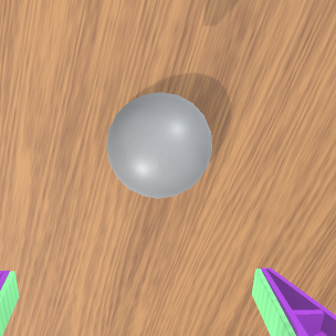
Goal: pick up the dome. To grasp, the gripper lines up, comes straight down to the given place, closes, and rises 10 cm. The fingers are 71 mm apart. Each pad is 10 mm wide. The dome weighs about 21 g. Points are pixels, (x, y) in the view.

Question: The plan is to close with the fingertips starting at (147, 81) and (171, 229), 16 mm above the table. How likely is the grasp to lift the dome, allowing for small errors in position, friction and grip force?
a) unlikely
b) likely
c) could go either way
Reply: a
